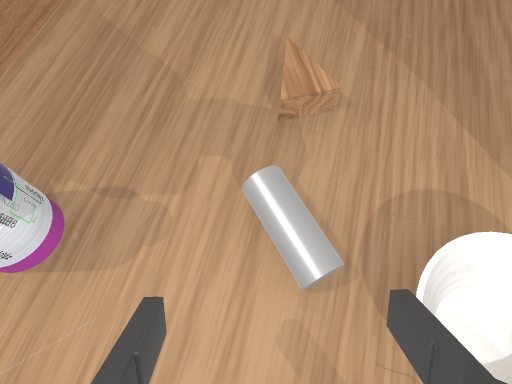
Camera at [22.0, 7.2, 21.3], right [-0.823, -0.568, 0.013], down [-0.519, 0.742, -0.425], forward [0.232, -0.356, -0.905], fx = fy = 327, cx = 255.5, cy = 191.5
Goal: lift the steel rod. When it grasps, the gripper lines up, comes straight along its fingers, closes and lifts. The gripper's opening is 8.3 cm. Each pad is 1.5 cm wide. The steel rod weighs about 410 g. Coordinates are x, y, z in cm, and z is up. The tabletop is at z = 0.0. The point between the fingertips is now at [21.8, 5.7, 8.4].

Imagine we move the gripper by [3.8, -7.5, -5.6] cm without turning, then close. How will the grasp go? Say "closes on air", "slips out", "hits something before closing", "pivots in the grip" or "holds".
slips out
